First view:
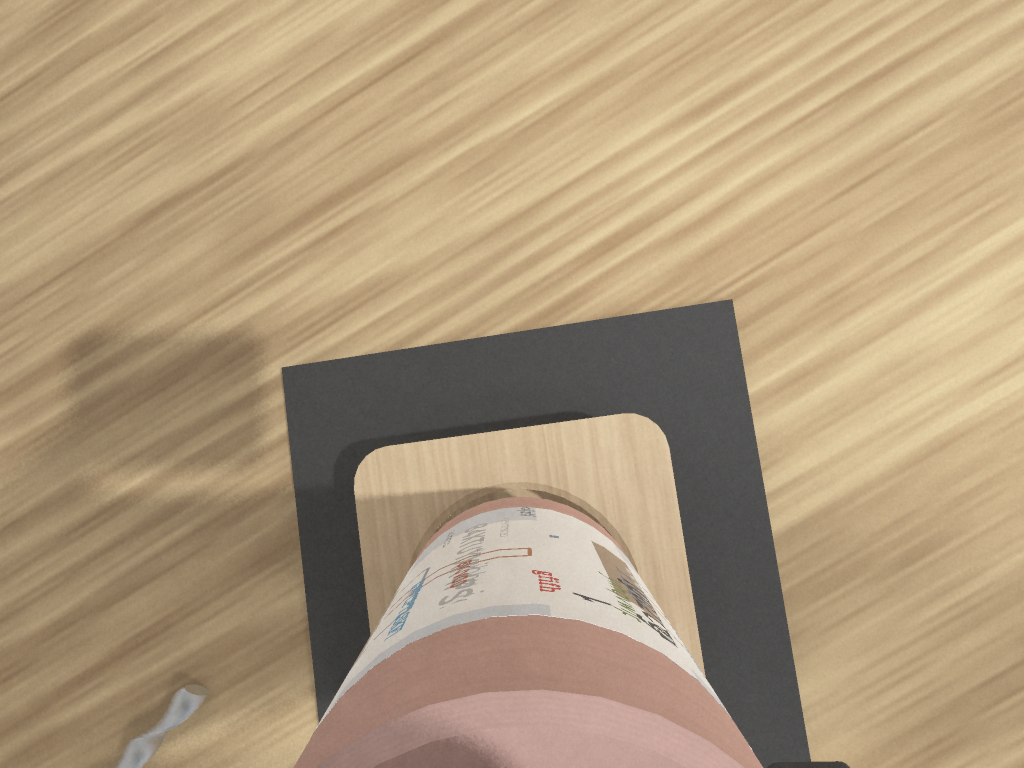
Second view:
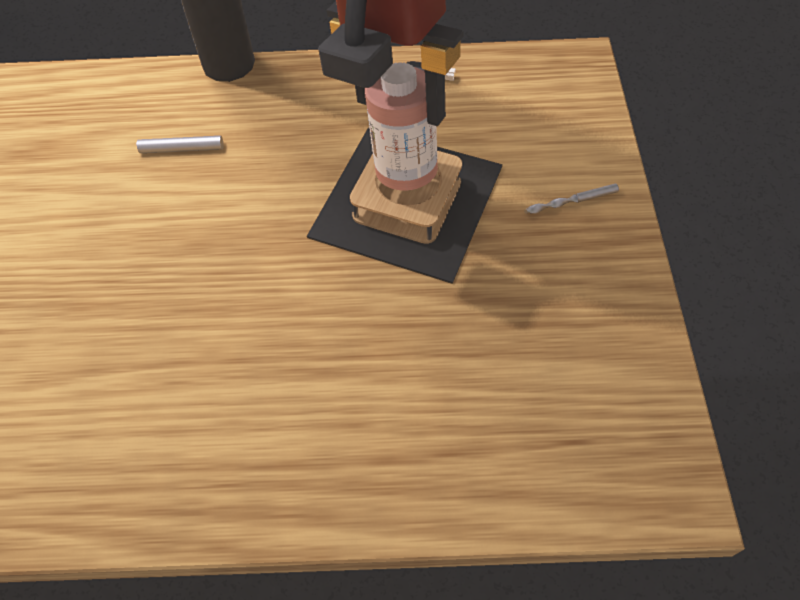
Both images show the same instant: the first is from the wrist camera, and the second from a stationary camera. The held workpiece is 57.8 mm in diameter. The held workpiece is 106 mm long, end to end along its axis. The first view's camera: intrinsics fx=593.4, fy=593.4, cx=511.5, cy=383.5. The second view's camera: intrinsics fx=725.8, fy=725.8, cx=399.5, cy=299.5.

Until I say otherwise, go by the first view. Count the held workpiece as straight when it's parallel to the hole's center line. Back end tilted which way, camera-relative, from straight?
Away from the camera.
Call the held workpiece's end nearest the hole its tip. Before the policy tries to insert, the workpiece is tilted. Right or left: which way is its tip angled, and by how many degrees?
Left, 6 degrees
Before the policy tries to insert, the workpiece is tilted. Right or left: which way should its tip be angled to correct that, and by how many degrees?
Right, 6 degrees
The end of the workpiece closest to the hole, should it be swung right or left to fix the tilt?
It should be swung right.
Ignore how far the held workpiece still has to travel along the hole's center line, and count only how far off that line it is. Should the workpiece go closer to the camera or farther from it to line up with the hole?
Farther
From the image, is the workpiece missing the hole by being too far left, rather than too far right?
No
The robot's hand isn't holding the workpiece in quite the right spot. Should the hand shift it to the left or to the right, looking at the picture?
It should shift it to the left.
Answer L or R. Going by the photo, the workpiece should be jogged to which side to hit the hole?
L
